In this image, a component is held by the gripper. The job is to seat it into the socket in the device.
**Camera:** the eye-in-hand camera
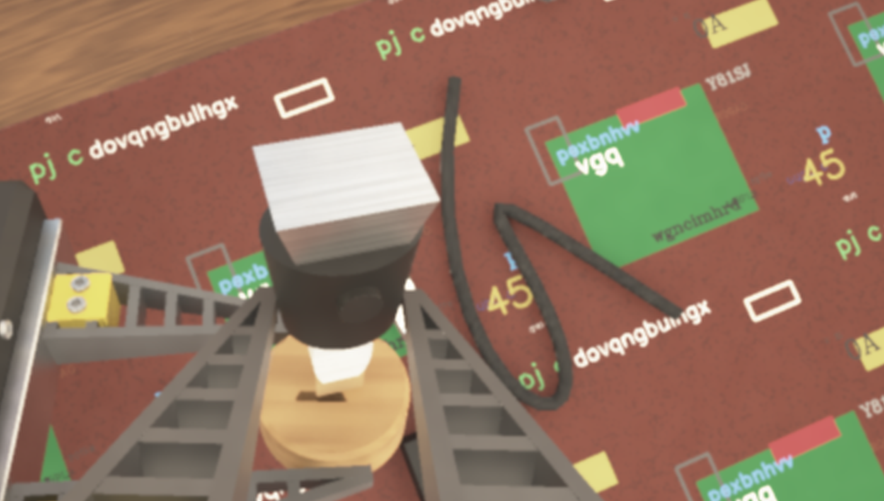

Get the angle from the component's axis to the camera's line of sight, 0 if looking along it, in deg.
30

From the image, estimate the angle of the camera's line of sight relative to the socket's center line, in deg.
29

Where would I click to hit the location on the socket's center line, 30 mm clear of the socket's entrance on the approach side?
(319, 335)

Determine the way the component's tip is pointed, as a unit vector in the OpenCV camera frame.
[0.00, 0.62, 0.78]

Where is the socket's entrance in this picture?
(321, 396)

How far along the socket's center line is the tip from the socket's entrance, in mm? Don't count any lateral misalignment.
0.2 mm

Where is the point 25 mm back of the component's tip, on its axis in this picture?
(339, 337)

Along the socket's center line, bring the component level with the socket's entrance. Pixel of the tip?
(338, 387)

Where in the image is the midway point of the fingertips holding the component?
(340, 295)

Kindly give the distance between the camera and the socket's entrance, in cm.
18.5 cm

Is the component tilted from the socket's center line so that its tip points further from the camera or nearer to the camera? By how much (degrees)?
0 degrees

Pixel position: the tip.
(338, 387)

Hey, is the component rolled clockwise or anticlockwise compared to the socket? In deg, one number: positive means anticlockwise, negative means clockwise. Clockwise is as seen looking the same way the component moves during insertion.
+16

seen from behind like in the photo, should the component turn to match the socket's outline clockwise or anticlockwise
clockwise

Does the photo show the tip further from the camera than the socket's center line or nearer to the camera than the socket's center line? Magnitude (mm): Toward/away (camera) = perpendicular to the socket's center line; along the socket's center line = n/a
2.7 mm further

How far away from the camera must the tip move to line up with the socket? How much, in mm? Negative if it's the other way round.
-2.7
